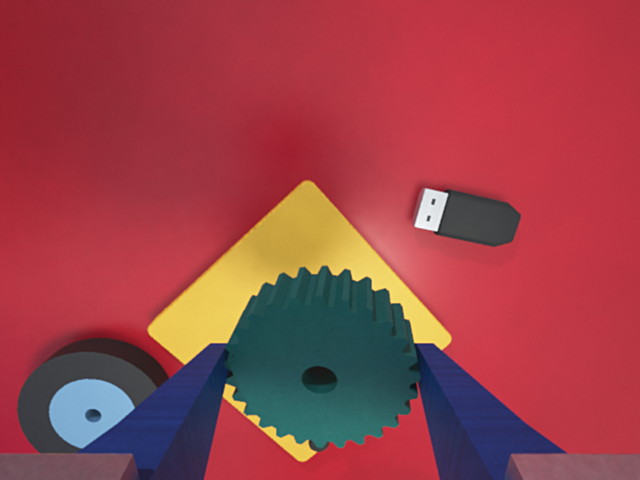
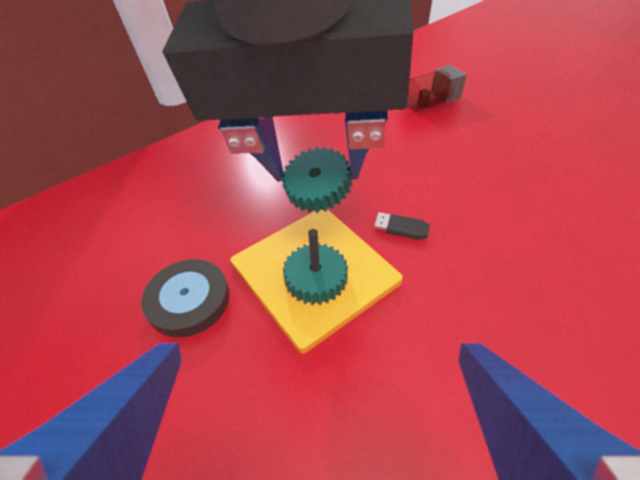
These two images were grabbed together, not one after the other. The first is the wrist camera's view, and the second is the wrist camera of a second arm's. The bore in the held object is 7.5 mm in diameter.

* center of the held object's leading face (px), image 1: [324, 342]
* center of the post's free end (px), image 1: [319, 444]
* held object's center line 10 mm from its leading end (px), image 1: [320, 373]
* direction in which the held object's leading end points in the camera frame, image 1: [0.10, -0.41, 0.90]
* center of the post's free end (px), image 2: [312, 231]
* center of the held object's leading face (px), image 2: [319, 185]
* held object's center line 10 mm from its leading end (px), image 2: [315, 174]
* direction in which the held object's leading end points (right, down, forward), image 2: [0.22, 0.51, 0.83]
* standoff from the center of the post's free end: 5 mm
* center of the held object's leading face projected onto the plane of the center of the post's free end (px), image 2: [319, 192]
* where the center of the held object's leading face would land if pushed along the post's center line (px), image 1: [322, 331]
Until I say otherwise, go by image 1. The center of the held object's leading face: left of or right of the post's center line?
right
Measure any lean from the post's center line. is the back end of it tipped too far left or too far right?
left
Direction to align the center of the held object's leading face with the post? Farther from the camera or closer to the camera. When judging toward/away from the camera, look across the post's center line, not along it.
farther
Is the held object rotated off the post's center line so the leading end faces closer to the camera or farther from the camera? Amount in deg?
closer, 10 degrees
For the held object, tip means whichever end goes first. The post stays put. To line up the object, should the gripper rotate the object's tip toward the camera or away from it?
Rotate the tip 10° away from the camera.
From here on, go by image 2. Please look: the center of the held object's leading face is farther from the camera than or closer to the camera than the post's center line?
farther
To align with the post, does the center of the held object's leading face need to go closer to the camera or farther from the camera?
closer
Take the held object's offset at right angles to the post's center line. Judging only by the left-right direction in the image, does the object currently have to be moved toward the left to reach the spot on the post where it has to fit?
Yes
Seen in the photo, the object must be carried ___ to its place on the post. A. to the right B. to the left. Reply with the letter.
B
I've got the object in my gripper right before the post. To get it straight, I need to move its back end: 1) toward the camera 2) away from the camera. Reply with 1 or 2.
2
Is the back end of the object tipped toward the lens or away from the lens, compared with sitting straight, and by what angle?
Toward the lens, 9°
